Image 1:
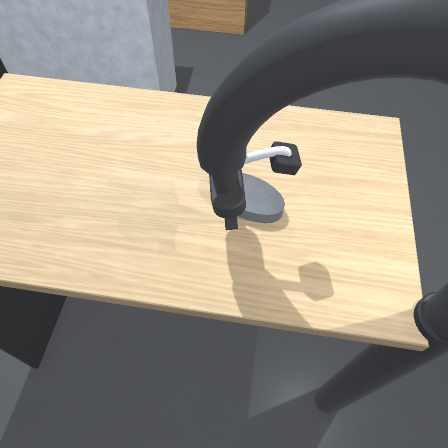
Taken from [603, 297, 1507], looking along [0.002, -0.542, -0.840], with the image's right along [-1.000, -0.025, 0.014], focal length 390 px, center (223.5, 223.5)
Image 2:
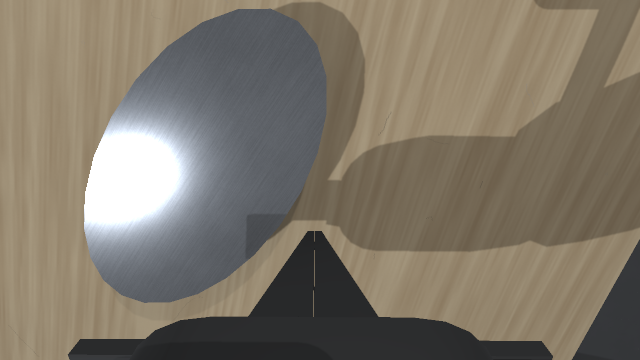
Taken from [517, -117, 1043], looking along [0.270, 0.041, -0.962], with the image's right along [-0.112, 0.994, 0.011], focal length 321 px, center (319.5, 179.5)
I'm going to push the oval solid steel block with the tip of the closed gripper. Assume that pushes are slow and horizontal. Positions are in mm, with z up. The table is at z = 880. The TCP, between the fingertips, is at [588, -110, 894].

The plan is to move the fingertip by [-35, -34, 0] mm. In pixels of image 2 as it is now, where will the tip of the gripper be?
[250, 161]

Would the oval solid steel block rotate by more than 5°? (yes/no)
yes

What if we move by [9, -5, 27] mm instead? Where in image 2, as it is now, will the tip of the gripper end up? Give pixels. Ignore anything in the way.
[301, 280]

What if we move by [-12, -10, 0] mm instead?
[296, 212]

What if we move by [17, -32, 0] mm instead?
[250, 260]

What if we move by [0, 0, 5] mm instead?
[314, 240]
